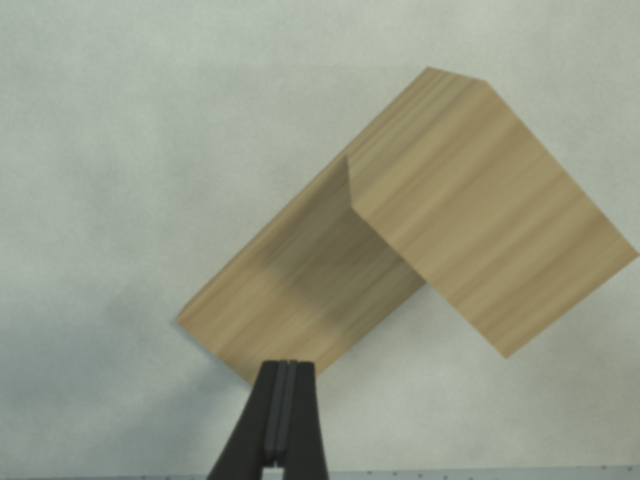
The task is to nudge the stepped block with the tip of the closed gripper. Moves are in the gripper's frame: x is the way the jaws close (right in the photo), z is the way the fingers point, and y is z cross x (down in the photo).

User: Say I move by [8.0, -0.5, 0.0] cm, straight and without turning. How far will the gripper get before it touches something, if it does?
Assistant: All the way

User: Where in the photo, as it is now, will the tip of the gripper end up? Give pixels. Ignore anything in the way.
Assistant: [614, 359]
